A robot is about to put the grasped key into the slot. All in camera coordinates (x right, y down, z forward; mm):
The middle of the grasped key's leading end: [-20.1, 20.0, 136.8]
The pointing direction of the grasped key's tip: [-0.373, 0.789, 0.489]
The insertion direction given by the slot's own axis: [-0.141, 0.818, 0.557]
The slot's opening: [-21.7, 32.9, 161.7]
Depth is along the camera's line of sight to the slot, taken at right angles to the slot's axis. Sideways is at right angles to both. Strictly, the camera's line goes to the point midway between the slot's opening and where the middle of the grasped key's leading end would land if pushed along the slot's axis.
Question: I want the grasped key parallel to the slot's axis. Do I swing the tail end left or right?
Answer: Left
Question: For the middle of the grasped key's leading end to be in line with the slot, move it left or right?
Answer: Right
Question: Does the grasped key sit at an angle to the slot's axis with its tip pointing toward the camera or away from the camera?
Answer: Toward
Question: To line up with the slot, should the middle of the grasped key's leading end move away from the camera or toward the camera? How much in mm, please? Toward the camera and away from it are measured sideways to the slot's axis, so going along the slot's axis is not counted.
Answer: Away, 13.2 mm
